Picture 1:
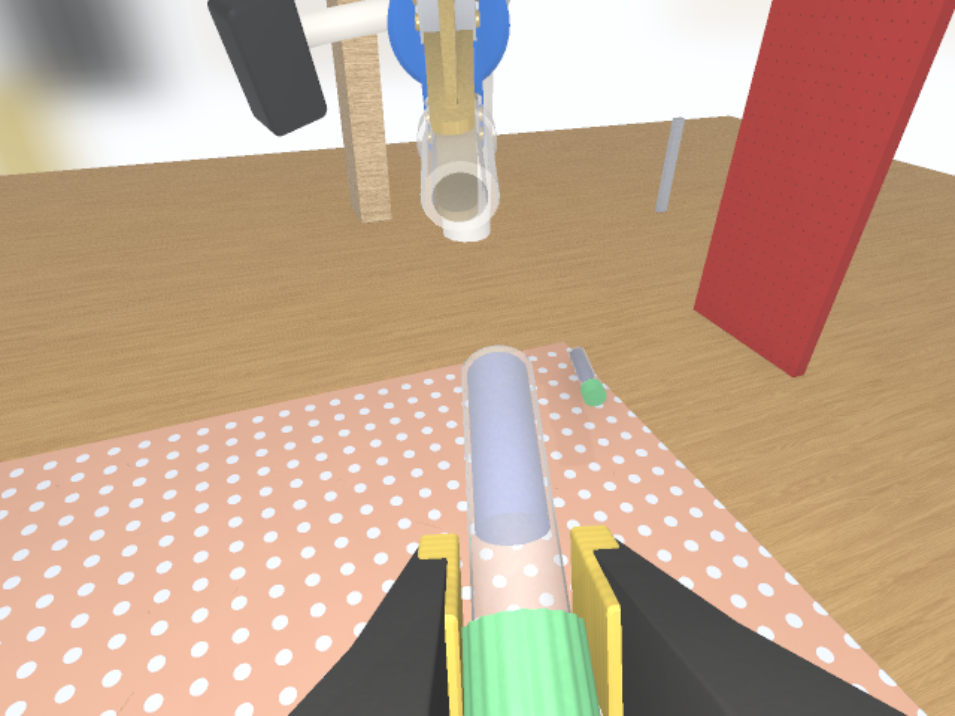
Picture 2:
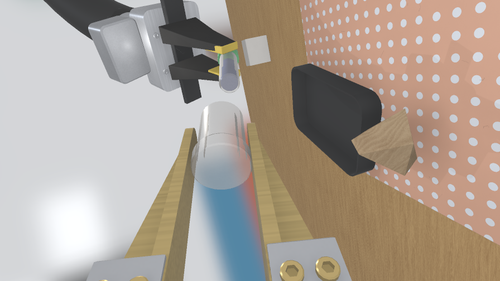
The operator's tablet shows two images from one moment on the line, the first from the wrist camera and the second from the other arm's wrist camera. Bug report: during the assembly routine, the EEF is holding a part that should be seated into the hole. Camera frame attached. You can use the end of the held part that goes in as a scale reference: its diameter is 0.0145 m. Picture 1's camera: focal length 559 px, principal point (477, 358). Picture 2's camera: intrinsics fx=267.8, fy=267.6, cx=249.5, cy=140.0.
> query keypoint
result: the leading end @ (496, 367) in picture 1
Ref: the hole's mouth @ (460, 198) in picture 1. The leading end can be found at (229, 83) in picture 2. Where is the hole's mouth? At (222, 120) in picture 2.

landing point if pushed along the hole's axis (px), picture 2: (231, 128)
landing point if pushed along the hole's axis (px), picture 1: (481, 211)
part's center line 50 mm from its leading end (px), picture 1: (522, 624)

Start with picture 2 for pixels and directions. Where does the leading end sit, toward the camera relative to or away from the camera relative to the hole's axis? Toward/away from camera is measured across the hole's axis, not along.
away

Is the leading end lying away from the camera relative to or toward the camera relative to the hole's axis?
away
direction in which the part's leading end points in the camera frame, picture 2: [0.08, 0.58, -0.81]
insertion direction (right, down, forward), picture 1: [-0.05, -0.74, 0.67]
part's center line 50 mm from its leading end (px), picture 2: (228, 59)
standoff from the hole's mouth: 57.0 mm
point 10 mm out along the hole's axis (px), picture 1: (461, 219)

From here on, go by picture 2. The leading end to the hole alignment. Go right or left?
left

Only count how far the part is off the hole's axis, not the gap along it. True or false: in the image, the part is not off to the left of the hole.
True

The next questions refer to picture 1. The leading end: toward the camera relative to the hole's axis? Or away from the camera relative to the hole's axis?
away

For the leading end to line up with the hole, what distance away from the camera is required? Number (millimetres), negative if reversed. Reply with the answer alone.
-4.5

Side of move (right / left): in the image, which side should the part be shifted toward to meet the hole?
Left
